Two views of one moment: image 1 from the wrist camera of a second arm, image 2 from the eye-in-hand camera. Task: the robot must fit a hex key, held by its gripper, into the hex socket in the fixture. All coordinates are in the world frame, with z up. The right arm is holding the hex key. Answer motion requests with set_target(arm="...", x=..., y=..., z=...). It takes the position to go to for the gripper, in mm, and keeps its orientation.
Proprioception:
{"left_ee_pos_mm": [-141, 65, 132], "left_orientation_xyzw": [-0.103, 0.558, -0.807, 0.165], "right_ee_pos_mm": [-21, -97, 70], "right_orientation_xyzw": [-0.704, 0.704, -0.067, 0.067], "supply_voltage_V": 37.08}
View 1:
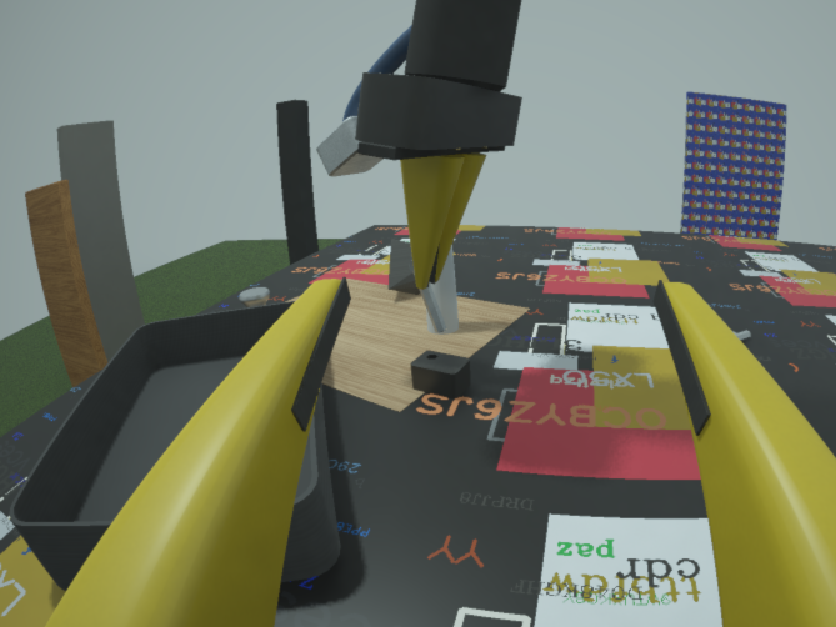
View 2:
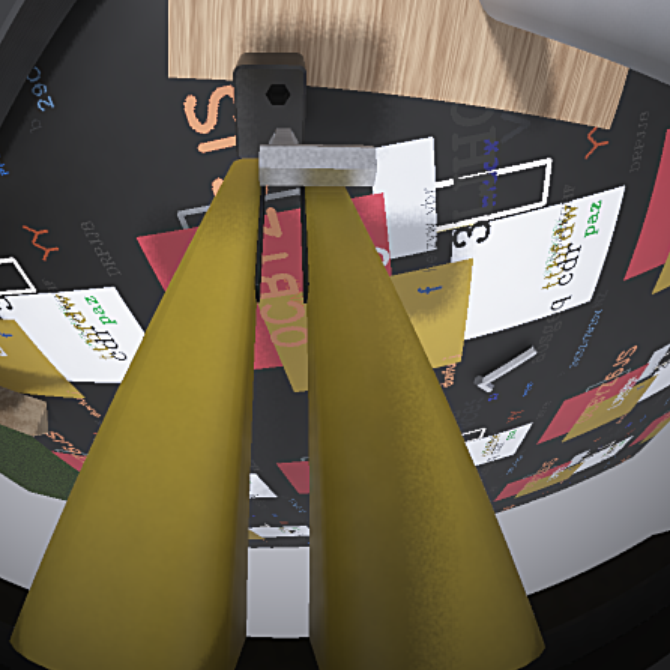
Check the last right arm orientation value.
[-0.704, 0.704, -0.067, 0.067]
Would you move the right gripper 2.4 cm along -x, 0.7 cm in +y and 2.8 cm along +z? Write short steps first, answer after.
Now at [-21, -97, 70]
Move by [-24, 7, 28]
x: -21 - 24 = -45
y: -97 + 7 = -90
z: 70 + 28 = 98
=> set_target(arm="right", x=-45, y=-90, z=98)
